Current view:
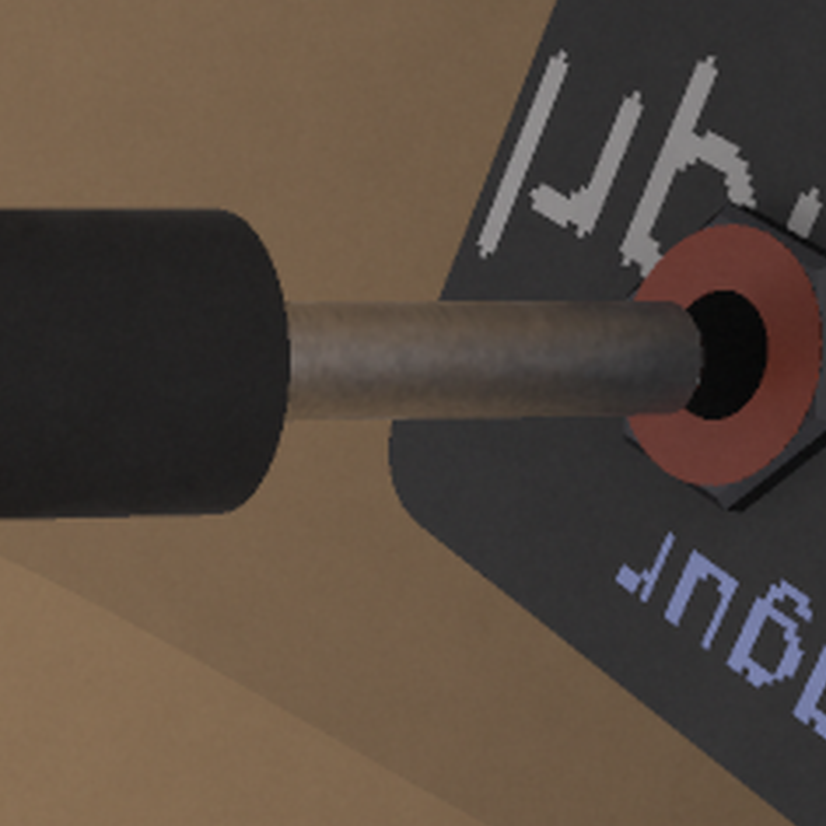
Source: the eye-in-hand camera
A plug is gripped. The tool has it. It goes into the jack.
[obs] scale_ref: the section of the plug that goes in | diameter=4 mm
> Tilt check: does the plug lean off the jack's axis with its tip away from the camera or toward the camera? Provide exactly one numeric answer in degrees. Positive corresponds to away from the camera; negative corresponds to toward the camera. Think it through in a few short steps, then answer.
Tip at (680, 357)
20 mm back along its center line: (158, 362)
If it were straight, that would be at (213, 305)
The difference has a component of 54.9 px away from the camera
At about 18.53 px/mm, that's 54.9 / 18.53 = 3.0 mm
Its rear end leans asin(3.0 / 20) = 9° that way, so its tip points toward the camera
So: -9

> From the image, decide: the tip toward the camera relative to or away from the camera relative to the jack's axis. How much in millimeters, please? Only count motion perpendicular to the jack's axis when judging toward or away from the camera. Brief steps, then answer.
Tip at (680, 357), jack at (717, 355)
Gap along the axis ≈ 1.8 mm
Pushed straight in, it lands at (718, 362)
Its miss has a component of 1.5 px toward the camera
Scale that way ≈ 21.7 px/mm
Offset = 1.5 / 21.7 = 0.1 mm
So: 0.1 mm toward

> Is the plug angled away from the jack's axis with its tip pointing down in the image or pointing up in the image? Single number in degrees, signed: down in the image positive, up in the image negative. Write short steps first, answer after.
Tip at (680, 357)
20 mm back along its center line: (158, 362)
If it were straight, that would be at (213, 305)
The difference has a component of 64.0 px down in the image
At about 30.72 px/mm, that's 64.0 / 30.72 = 2.1 mm
Its rear end leans asin(2.1 / 20) = 6° that way, so its tip points up in the image
So: -6
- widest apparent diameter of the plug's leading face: 80 px
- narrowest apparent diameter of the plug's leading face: 50 px
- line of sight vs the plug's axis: 54 deg
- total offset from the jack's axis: 0.2 mm
